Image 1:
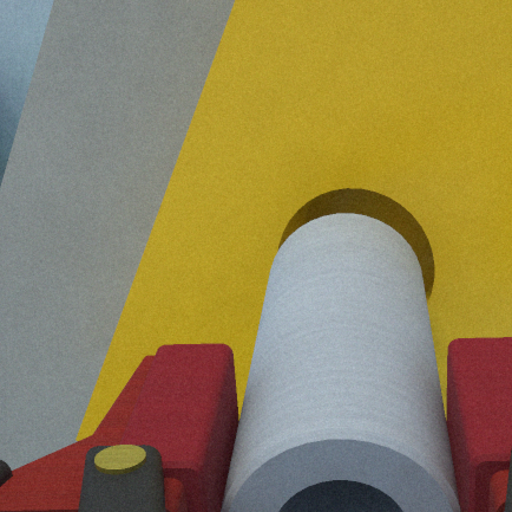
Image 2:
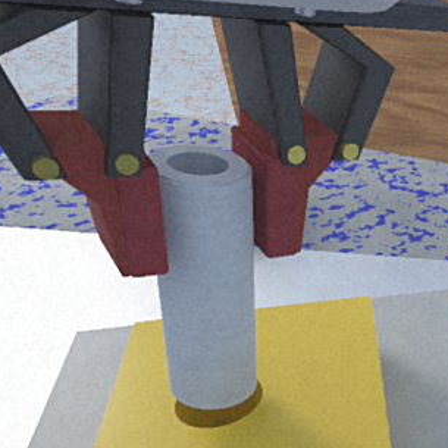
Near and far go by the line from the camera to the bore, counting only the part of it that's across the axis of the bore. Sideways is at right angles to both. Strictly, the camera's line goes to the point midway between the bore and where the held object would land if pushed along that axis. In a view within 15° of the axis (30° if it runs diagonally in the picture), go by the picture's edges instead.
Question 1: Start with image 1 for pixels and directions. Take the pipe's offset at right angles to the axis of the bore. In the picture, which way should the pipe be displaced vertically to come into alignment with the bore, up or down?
Up
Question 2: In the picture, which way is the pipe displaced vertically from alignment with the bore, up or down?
Down
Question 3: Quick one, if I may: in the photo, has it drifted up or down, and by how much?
Down, 1.2 mm
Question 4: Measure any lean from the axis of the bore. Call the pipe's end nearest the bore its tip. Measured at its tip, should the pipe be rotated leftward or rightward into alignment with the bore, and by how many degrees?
Rightward, 11°
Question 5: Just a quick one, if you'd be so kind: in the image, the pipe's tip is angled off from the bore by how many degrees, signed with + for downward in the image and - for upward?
-4°
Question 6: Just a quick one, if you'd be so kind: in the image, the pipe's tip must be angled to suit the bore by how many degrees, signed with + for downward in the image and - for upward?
+4°
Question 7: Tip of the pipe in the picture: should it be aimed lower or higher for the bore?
lower
